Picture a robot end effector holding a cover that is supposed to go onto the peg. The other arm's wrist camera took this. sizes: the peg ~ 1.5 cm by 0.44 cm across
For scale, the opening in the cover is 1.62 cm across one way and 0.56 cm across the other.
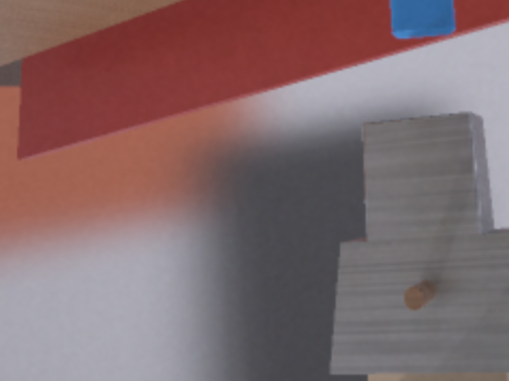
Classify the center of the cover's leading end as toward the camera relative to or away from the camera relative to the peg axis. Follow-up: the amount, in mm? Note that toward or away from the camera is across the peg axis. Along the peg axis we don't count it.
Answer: Can't tell exactly from this view: probably between 9.0 mm toward and 1.0 mm away. I'd look again from closer, or from another side.
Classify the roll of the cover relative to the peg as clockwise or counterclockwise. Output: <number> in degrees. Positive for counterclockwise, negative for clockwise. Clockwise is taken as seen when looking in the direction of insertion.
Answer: +15
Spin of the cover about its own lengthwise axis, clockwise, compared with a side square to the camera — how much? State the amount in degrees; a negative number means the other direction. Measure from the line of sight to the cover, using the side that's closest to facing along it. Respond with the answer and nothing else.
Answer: -16
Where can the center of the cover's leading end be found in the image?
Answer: (423, 120)
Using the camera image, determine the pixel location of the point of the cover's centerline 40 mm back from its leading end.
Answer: (439, 336)
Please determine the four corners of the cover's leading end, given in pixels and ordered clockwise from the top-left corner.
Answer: (361, 123), (470, 111), (483, 116), (381, 127)
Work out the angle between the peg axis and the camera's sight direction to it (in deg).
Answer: 77 degrees
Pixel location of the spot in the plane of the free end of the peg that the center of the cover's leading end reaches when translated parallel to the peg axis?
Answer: (417, 33)
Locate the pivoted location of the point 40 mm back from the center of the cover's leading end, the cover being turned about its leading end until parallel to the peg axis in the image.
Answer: (439, 336)
